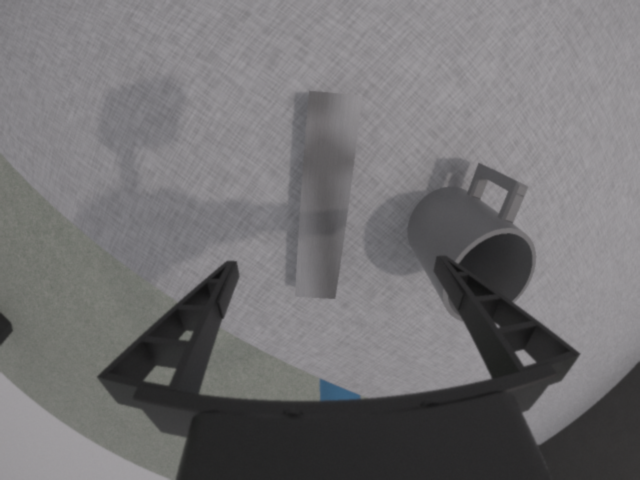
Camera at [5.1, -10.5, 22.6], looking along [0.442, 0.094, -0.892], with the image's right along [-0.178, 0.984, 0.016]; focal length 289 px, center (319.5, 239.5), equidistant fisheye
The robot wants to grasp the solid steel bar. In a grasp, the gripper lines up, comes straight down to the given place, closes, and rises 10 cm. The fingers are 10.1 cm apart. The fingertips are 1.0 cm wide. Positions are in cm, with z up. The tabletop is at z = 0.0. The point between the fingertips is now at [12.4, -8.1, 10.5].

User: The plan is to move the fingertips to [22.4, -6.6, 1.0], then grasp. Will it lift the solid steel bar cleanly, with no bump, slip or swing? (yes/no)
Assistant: no
